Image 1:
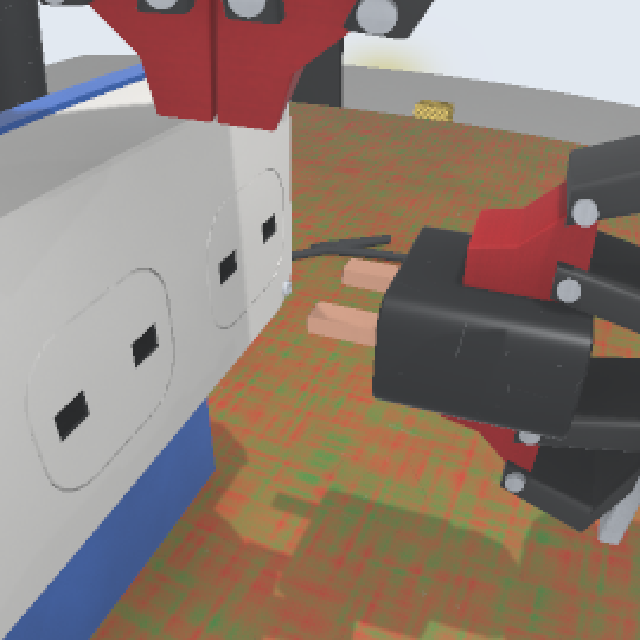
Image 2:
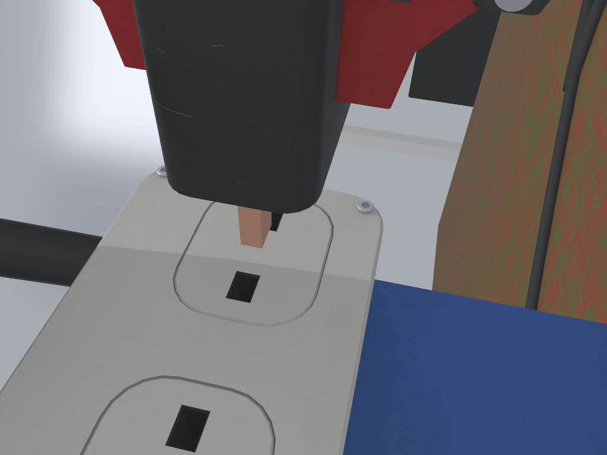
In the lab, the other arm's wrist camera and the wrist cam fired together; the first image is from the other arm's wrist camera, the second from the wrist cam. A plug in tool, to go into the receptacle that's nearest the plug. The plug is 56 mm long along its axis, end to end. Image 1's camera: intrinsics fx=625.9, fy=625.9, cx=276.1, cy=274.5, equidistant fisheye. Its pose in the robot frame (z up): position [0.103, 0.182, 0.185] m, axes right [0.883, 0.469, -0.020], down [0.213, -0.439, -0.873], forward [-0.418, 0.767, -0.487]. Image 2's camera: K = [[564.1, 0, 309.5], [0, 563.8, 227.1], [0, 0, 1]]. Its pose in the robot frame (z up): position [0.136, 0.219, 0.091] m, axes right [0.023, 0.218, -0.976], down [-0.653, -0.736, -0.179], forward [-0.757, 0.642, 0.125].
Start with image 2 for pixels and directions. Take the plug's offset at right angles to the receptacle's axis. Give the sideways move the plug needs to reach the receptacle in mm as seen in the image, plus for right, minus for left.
-3.6 mm
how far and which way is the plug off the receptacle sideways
3.6 mm right
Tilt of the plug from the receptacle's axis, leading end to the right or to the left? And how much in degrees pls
0 deg
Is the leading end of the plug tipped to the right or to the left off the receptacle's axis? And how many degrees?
0 deg
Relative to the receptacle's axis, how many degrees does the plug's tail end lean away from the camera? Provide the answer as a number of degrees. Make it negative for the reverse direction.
0
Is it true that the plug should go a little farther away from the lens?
Yes
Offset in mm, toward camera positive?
5.9 mm
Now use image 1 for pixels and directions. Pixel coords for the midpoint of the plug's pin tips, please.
(329, 292)
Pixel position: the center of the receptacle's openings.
(249, 246)
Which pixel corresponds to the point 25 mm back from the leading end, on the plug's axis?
(438, 313)
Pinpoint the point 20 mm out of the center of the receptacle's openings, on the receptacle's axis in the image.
(328, 261)
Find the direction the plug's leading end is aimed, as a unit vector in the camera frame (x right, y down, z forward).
[-0.91, -0.18, 0.37]
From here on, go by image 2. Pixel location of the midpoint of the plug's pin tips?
(272, 197)
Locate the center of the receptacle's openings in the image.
(257, 250)
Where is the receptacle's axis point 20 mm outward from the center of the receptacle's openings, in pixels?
(254, 185)
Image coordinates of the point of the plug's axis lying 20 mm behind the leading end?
(270, 111)
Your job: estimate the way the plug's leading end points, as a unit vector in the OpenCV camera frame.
[-0.03, 0.70, 0.71]
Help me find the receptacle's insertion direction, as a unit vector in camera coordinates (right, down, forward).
[-0.04, 0.70, 0.71]
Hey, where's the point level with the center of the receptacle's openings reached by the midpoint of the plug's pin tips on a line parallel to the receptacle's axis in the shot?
(273, 269)
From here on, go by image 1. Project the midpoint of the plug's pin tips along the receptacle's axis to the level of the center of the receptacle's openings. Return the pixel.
(242, 274)
